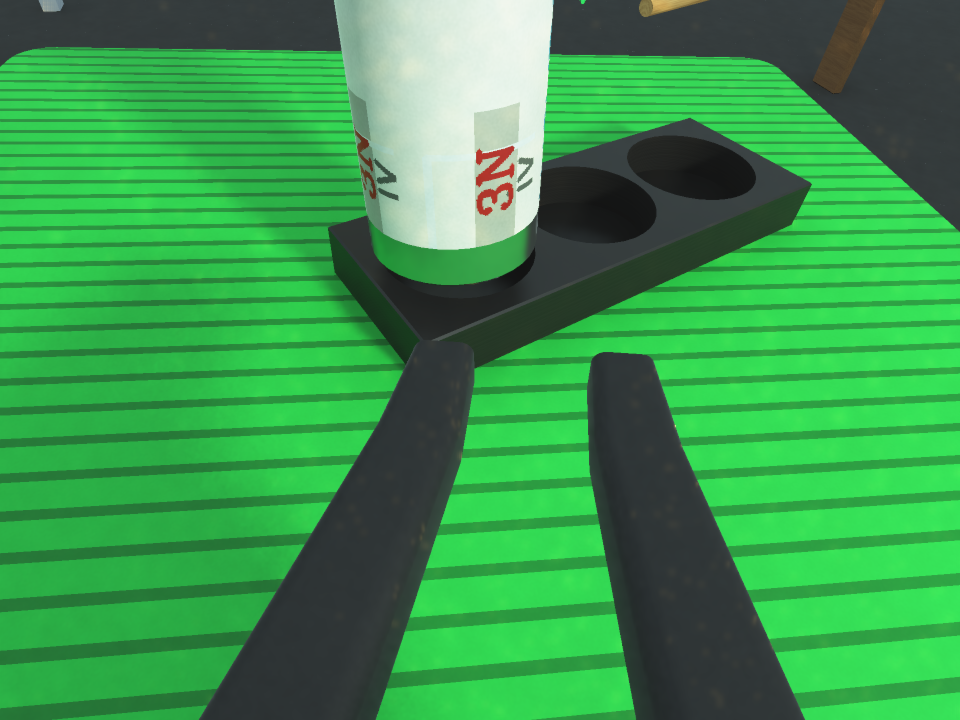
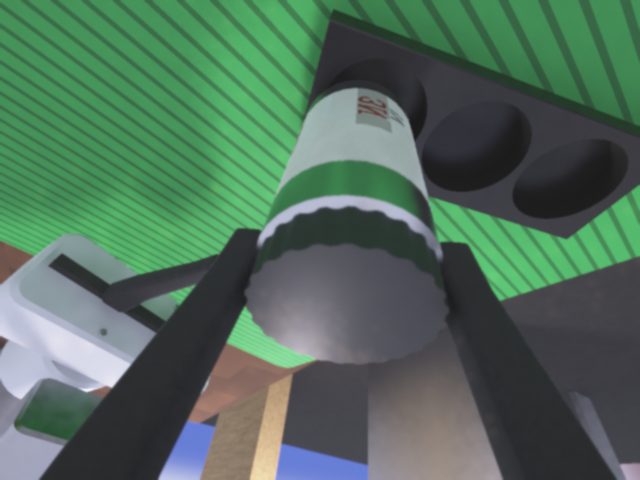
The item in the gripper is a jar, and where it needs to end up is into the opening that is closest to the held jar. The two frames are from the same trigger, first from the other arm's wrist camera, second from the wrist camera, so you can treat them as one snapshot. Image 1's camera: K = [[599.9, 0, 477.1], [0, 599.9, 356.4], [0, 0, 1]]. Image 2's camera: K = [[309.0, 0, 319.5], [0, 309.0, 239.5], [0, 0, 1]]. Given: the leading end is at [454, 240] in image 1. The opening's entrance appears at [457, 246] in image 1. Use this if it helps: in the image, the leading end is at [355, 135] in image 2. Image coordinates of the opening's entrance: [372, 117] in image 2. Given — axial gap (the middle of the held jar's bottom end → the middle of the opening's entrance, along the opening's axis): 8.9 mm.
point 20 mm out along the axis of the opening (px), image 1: [459, 192]
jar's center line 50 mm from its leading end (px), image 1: [447, 68]
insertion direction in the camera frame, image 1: [-0.05, 0.69, 0.72]
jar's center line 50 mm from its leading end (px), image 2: [351, 193]
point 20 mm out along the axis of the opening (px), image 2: [372, 137]
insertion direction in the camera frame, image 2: [0.11, -0.72, 0.68]
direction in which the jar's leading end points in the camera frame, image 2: [0.11, -0.67, 0.73]
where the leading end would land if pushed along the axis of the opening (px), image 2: [355, 126]
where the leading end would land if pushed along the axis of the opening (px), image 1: [453, 264]
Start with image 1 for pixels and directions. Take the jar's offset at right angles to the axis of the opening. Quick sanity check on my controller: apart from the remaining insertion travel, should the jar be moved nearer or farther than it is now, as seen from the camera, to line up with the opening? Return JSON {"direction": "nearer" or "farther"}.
{"direction": "farther"}
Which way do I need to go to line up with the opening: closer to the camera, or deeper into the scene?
Deeper into the scene.
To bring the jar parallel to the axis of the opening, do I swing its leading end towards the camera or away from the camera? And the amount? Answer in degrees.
away, 2°
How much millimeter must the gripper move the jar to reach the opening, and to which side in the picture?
1.1 mm to the right
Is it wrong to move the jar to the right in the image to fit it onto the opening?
No
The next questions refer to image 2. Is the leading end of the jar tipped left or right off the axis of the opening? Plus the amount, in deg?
0°
